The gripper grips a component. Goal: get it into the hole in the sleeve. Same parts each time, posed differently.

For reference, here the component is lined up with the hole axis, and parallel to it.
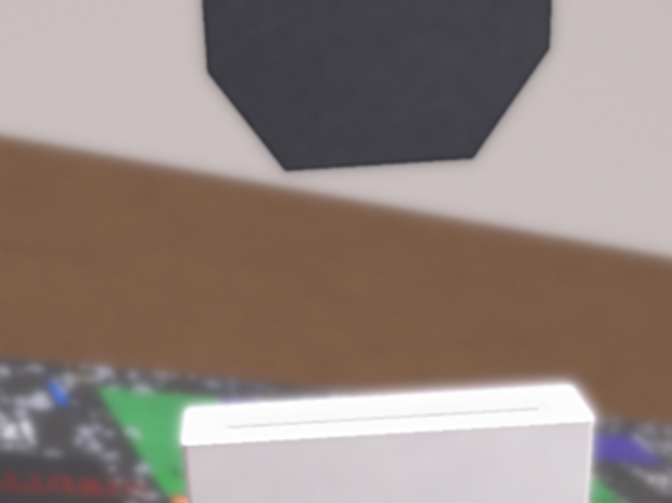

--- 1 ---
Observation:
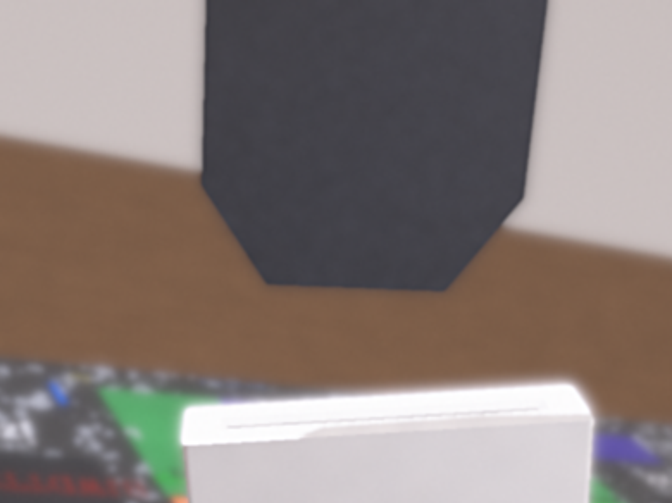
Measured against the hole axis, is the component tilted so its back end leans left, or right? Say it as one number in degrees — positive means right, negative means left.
6

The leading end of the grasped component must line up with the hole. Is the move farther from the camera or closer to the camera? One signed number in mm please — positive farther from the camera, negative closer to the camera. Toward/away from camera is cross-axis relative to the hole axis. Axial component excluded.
-0.7

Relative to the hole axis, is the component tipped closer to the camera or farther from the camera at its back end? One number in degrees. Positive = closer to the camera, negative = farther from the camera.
-4
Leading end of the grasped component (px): [355, 288]
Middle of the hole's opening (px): [382, 413]

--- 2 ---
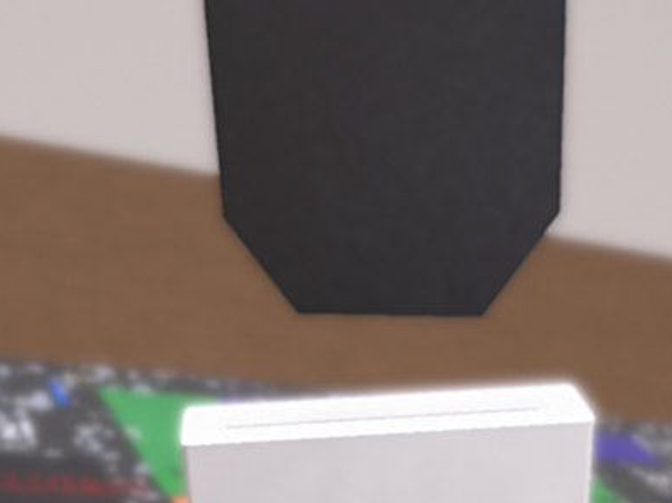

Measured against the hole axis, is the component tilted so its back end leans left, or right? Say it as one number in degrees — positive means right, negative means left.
-1

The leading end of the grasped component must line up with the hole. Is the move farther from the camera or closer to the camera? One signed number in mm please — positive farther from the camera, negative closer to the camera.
6.3

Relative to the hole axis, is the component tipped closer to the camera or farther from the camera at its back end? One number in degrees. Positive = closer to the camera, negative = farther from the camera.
1
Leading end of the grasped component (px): [388, 315]
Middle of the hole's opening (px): [382, 413]

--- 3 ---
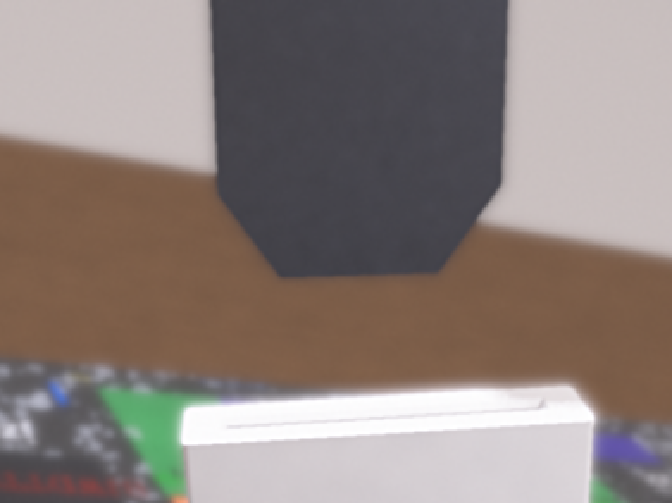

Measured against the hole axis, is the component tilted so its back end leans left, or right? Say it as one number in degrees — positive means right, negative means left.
1

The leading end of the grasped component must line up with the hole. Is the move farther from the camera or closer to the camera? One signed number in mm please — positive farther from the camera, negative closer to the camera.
-15.7

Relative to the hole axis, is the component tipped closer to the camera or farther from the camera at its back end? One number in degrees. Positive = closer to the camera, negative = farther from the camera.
-8
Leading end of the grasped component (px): [359, 276]
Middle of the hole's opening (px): [382, 413]

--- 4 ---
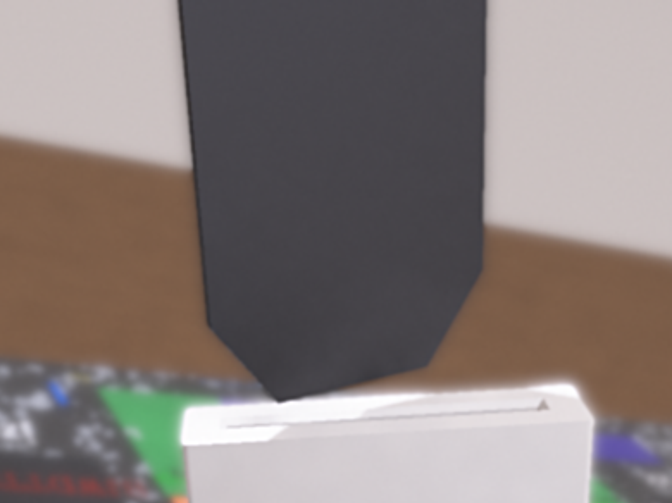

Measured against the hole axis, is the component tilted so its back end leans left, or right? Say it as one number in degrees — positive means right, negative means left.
-1

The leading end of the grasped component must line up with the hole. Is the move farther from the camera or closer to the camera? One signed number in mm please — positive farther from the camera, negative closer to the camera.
-1.7

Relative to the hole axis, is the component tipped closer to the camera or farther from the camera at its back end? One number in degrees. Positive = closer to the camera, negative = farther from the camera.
1
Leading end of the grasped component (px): [353, 385]
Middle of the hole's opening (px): [382, 413]
